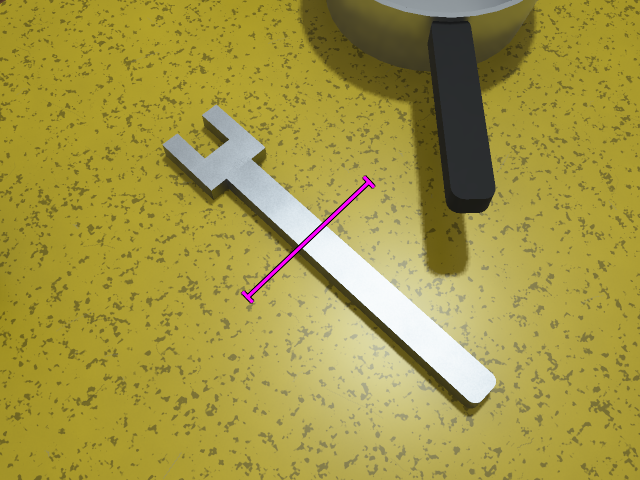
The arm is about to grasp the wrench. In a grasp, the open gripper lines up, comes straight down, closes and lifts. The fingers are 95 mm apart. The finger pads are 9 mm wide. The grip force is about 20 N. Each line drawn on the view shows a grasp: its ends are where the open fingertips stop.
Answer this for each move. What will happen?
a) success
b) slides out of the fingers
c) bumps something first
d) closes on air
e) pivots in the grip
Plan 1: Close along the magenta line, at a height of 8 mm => a
